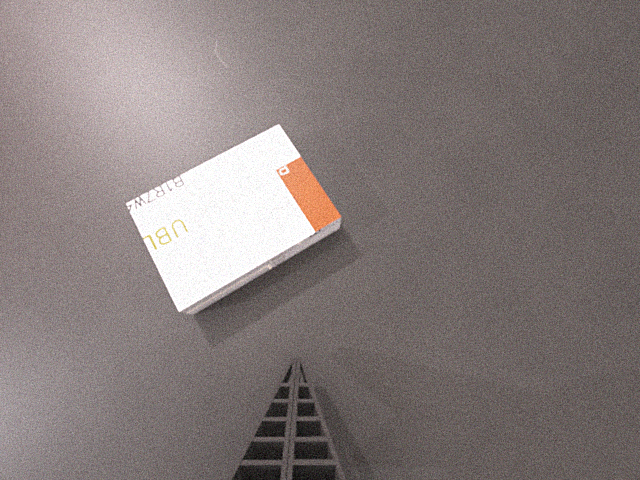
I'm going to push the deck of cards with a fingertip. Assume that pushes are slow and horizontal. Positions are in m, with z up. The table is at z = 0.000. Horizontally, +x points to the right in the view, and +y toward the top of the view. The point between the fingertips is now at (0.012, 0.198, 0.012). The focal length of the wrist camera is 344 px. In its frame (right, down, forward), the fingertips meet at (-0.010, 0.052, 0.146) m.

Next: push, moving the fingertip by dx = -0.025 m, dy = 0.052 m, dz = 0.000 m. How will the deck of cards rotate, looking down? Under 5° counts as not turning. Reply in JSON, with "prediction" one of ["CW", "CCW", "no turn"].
{"prediction": "no turn"}

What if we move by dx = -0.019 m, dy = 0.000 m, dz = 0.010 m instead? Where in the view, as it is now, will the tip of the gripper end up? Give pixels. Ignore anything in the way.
(248, 362)
